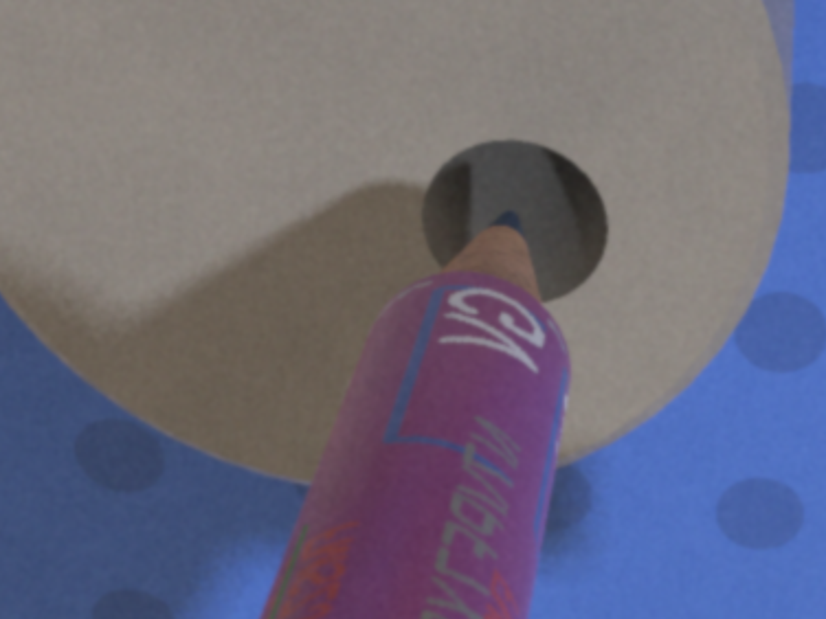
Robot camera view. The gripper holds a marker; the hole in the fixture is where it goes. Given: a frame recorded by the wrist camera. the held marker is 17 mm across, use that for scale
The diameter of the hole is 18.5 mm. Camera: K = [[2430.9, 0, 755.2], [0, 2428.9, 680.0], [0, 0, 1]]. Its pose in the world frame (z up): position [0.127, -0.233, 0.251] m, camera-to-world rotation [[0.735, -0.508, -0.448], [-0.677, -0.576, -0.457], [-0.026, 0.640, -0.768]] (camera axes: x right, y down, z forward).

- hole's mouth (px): (515, 224)
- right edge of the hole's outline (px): (606, 245)
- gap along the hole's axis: 7 mm
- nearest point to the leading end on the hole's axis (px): (507, 262)
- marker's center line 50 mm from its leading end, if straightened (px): (445, 527)
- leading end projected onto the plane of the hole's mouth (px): (517, 180)
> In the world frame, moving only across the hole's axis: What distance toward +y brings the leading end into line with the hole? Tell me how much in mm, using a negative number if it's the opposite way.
-3
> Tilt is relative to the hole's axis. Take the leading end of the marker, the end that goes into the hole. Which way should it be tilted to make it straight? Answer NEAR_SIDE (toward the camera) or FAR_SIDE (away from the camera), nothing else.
NEAR_SIDE
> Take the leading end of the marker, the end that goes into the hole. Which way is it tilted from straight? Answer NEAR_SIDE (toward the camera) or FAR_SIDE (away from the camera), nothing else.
FAR_SIDE
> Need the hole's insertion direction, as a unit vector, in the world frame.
[0.00, 0.00, -1.00]
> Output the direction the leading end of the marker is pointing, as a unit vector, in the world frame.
[-0.13, -0.11, -0.98]
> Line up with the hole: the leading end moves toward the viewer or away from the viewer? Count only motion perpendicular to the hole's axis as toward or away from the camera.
away
